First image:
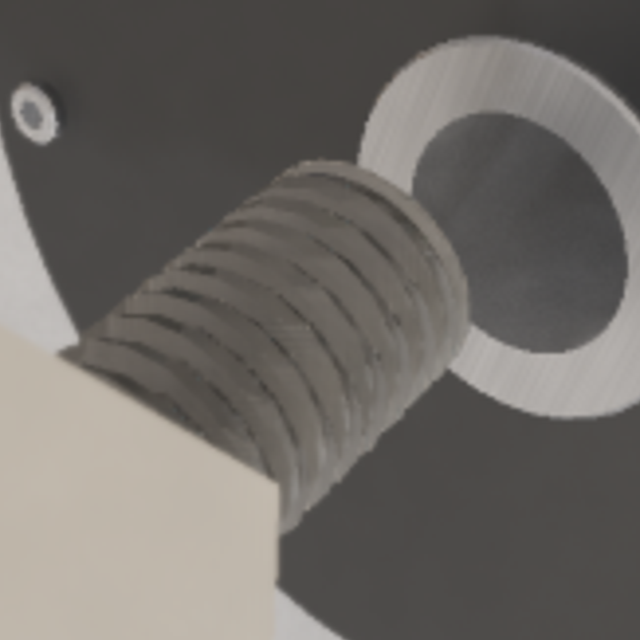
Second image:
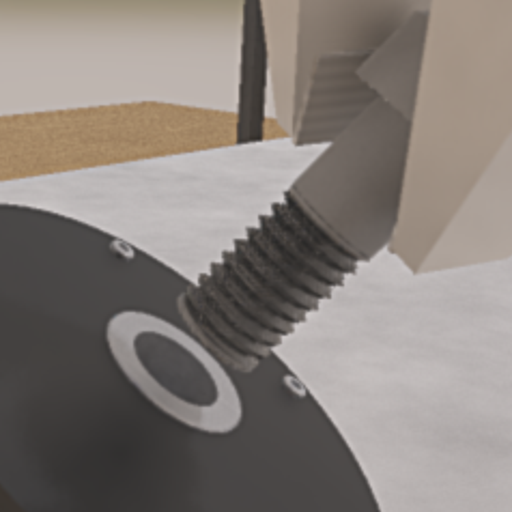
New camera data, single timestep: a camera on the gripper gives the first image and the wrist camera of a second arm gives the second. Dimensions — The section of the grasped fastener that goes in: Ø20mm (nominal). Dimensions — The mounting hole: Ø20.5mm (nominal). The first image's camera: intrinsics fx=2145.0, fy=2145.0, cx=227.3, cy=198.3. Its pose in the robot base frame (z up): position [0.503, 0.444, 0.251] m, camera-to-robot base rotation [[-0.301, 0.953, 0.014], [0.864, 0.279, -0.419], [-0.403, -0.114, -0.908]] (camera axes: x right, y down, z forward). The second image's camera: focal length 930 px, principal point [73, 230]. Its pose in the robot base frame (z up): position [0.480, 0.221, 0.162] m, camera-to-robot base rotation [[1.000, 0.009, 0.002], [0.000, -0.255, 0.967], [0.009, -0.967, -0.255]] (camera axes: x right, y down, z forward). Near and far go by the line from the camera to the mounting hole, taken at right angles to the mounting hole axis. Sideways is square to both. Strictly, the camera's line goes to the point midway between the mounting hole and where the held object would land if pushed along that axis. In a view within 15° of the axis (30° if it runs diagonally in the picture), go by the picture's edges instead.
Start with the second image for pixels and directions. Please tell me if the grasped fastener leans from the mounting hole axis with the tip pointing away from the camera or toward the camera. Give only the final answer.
Toward
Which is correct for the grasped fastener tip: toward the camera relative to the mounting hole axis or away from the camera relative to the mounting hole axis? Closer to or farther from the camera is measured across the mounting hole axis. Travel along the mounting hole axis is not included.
Toward
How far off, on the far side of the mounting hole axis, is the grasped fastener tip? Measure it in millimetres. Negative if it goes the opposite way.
-4.8
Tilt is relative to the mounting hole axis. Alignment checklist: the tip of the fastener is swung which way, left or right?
left
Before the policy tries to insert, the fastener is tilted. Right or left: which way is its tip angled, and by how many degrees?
Left, 6 degrees
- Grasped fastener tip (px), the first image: [366, 267]
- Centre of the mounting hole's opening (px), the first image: [515, 234]
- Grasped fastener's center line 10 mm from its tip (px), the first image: [290, 337]
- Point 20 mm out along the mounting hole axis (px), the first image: [358, 334]
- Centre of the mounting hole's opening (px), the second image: [176, 367]
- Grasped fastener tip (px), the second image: [213, 334]
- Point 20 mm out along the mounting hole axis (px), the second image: [236, 295]
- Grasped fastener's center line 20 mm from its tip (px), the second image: [288, 261]
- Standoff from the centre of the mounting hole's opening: 12.7 mm
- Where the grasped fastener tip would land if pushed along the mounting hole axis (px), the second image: [174, 380]
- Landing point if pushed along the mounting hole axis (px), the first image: [464, 208]
